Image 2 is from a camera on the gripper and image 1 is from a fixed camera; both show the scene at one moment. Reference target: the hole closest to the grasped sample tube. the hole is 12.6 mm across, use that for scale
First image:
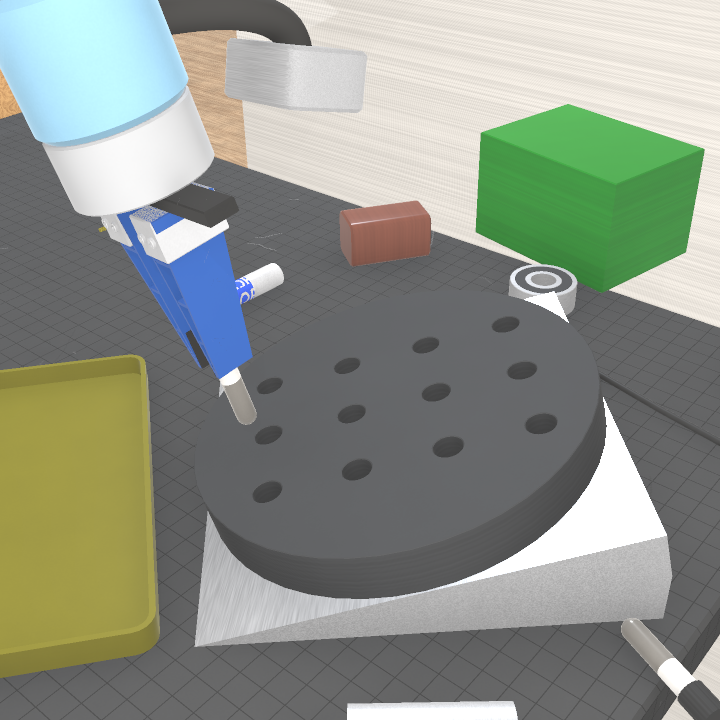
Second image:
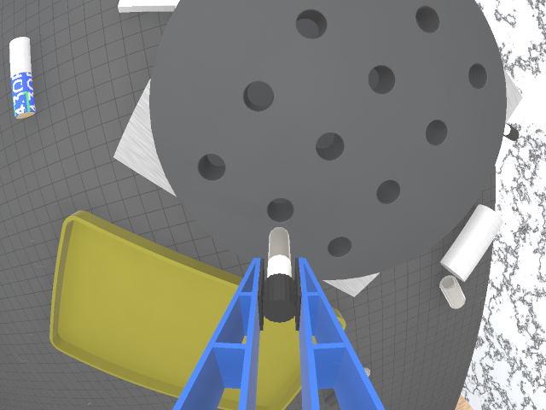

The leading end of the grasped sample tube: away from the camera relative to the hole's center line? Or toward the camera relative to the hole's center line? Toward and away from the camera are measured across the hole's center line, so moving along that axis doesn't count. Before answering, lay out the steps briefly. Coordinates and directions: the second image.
The second image: tip at (279, 232), hole at (280, 210)
The first image: tip at (249, 422), hole at (268, 434)
Let g be the gap along the axis, d the offset away from the second image's camera, and s the offset to the right in the second image
s ≈ -1.2 mm
In the second image it looks 9.5 mm out along the axis: 0.46 g + 0.89 d + 0.01 s = 9.5
In the first image it looks 7.9 mm out along the axis: 0.82 g - 0.24 d - 0.52 s = 7.9
Solving: g = 10.4 mm, d = 5.3 mm
=> away

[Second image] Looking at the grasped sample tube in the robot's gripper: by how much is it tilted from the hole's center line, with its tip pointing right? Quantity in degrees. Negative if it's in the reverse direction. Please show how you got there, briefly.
Tip at (279, 232)
30 mm back along its center line: (279, 275)
If it were straight, that would be at (281, 274)
The difference has a component of 1.9 px left
At about 2.75 px/mm, that's 1.9 / 2.75 = 0.7 mm
Its back end leans asin(0.7 / 30) = 1° that way, so its tip points right
=> 1

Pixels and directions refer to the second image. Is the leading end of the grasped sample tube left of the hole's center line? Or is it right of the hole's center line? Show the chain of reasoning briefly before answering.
Tip at (279, 232), hole at (280, 210)
Gap along the axis ≈ 10.5 mm
Pushed straight in, it lands at (278, 220)
Its miss has a component of 2.5 px left
Scale that way ≈ 2.09 px/mm
Offset = 2.5 / 2.09 = 1.2 mm
=> left
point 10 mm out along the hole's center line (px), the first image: (261, 417)
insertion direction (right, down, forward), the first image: [0.26, 0.80, 0.54]
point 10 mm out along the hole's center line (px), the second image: (281, 221)
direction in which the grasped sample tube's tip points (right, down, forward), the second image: [0.01, -0.44, 0.90]
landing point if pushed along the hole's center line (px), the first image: (257, 440)
